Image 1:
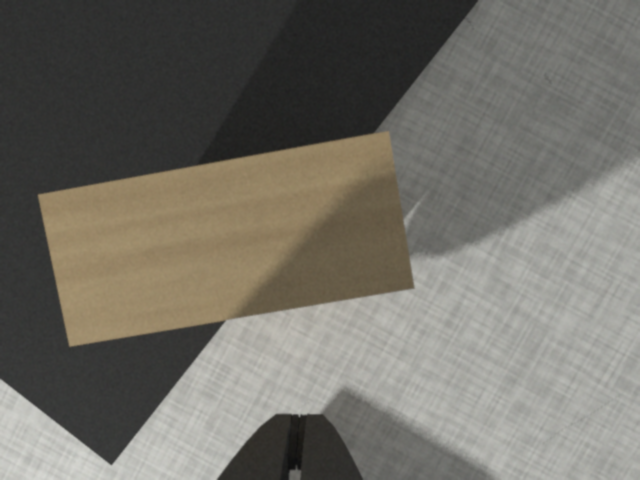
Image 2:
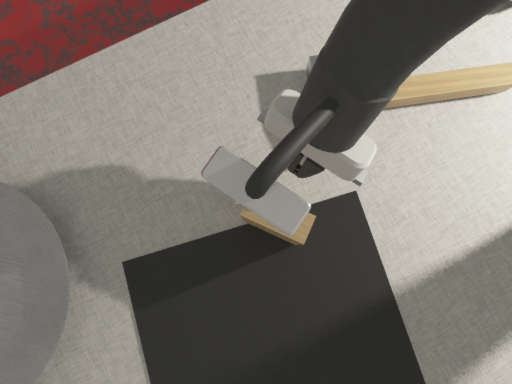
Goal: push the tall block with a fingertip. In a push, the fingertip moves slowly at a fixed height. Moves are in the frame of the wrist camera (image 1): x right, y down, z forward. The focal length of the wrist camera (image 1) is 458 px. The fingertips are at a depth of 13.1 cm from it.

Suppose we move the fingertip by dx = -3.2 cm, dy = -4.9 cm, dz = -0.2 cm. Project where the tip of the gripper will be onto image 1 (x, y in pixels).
(186, 247)

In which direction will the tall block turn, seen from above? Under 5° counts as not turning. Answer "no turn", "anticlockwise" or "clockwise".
clockwise
